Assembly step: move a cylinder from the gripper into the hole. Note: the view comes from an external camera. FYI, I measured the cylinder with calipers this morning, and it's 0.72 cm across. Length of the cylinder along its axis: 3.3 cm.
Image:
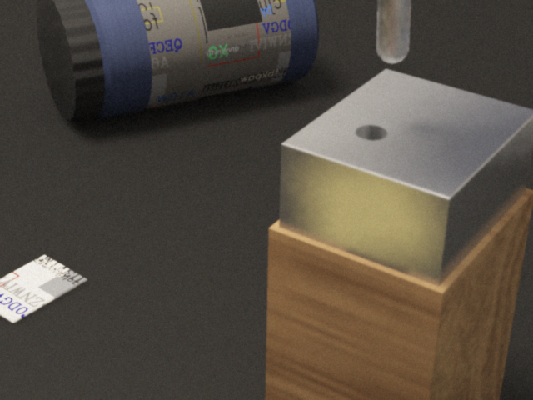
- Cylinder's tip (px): (392, 61)
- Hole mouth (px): (371, 132)
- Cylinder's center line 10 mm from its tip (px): (393, 19)
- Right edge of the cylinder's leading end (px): (399, 62)
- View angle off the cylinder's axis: 65°
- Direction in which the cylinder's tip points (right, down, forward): [0.03, 0.84, 0.54]
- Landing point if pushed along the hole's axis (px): (386, 126)
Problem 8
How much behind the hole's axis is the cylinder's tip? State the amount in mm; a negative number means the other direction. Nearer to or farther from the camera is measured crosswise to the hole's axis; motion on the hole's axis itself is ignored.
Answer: 3.3
